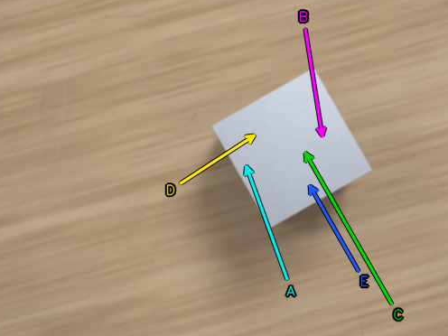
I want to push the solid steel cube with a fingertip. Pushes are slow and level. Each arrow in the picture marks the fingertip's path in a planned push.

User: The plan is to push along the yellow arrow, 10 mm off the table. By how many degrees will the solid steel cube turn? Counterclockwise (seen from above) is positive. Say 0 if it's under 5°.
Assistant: -28
